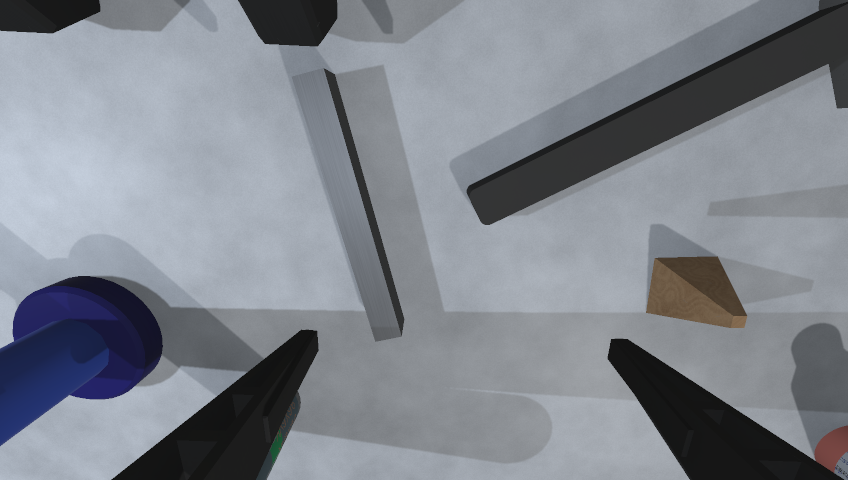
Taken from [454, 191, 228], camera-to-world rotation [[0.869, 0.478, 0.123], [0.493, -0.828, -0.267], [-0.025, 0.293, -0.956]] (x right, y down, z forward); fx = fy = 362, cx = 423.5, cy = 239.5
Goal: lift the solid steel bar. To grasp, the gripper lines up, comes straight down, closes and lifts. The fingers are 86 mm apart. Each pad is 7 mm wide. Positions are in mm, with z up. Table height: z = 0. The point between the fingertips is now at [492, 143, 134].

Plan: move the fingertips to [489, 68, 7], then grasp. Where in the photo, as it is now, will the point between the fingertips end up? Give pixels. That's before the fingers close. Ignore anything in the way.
[388, 318]

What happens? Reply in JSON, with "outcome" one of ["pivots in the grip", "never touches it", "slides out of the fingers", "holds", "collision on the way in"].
{"outcome": "pivots in the grip"}

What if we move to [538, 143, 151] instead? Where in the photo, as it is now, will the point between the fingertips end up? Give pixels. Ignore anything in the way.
[616, 457]

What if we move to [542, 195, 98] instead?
[643, 243]
